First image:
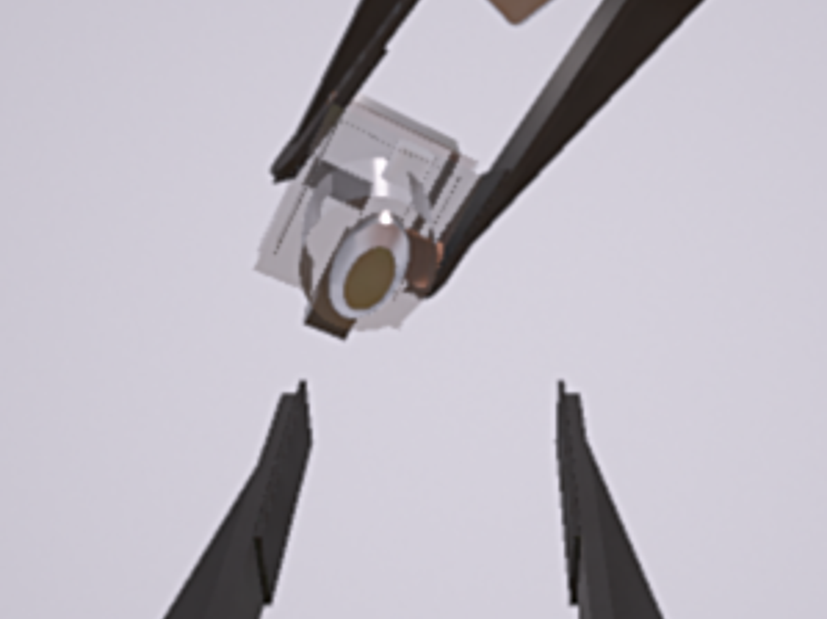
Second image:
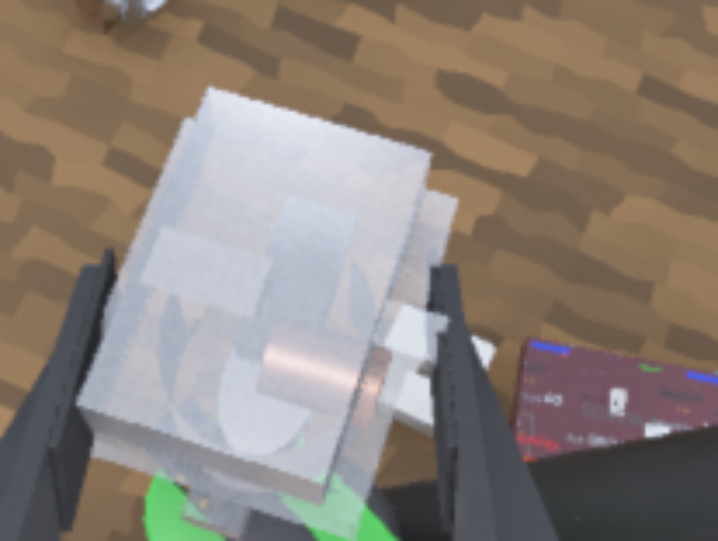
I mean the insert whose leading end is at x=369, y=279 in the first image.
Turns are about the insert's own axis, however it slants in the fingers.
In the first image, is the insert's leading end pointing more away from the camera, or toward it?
Toward

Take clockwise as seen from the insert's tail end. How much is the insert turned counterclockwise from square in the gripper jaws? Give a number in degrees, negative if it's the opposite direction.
-18
